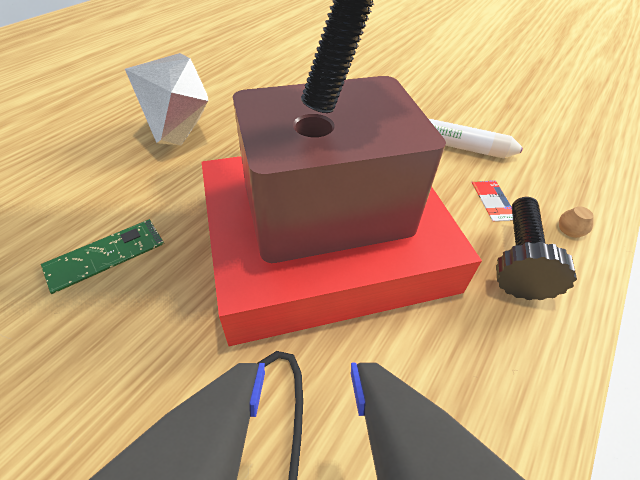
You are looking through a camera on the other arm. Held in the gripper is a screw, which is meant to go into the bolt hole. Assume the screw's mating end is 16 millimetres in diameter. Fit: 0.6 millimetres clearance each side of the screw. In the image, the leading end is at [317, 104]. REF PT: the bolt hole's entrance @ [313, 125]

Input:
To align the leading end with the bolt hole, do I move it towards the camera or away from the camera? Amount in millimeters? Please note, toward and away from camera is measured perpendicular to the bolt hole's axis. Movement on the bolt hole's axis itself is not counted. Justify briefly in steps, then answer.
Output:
Leading end at [317, 104], bolt hole at [313, 125]
Gap along the axis ≈ 10.6 mm
Pushed straight in, it lands at [316, 125]
Its miss has a component of 0.5 px towards the camera
Scale that way ≈ 1.23 px/mm
Offset = 0.5 / 1.23 = 0.4 mm
So: away, 0.4 mm
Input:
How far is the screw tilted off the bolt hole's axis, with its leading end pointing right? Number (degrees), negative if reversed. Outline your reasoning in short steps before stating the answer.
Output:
Leading end at [317, 104]
30 mm back along its center line: [342, 33]
If it were straight, that would be at [319, 33]
The difference has a component of 23.0 px right
At about 2.59 px/mm, that's 23.0 / 2.59 = 8.9 mm
Its rear end leans asin(8.9 / 30) = 17° that way, so its leading end points left
So: -17
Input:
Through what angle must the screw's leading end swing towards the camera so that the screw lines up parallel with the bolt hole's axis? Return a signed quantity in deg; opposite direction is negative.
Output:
-9
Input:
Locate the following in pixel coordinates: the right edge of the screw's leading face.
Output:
[332, 110]
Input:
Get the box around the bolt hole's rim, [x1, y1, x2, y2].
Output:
[295, 115, 332, 136]
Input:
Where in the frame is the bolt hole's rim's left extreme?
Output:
[295, 124]
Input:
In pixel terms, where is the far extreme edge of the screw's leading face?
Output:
[316, 98]
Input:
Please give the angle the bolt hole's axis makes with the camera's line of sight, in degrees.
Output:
57°
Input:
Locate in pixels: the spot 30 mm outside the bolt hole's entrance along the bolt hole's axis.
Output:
[315, 60]
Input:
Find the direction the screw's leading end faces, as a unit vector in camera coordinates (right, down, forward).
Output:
[-0.33, 0.72, 0.61]
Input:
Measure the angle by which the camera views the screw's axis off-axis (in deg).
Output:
70°
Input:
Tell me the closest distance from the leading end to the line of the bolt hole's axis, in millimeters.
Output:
1.3 mm
